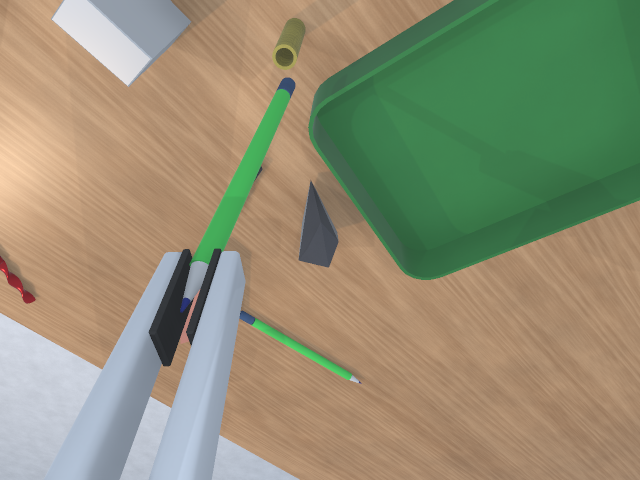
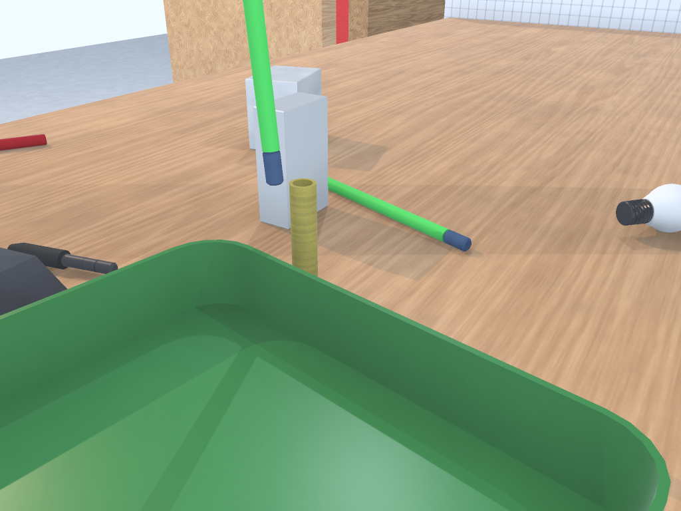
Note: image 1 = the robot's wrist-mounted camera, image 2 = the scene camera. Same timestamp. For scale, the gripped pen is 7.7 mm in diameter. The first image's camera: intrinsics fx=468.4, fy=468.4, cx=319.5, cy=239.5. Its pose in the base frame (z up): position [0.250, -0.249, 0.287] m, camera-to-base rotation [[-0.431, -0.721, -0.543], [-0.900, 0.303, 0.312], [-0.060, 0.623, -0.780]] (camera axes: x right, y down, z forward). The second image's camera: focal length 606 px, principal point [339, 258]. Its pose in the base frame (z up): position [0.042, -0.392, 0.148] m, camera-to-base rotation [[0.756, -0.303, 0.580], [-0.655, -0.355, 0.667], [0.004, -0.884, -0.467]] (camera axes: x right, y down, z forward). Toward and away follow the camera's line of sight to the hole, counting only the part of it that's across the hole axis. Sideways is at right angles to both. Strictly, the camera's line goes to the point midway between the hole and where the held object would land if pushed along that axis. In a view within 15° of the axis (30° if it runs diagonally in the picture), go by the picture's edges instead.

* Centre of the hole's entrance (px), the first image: [284, 57]
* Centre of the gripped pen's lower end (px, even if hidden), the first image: [288, 83]
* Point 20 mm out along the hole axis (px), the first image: [279, 71]
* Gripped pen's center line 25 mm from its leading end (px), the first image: [278, 105]
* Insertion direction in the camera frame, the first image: [0.06, -0.62, 0.78]
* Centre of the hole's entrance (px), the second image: [302, 182]
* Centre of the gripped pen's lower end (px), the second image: [275, 183]
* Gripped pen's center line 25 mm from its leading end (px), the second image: [268, 126]
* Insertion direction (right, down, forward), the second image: [0.00, 0.88, 0.47]
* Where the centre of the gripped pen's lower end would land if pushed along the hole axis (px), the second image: [275, 186]
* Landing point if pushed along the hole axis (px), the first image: [288, 82]
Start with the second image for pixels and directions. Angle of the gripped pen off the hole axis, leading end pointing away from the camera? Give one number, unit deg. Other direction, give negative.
-4
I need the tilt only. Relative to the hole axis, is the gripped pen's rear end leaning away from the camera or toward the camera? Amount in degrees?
4 degrees away
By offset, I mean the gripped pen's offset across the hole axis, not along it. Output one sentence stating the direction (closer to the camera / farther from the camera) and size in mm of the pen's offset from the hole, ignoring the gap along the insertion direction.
The pen is 3.9 mm closer to the camera.
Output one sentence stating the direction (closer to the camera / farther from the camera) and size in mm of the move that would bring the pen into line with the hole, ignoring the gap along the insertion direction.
Move it 3.9 mm farther from the camera.
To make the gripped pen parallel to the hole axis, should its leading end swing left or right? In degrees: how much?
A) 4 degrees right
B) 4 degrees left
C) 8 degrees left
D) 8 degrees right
B
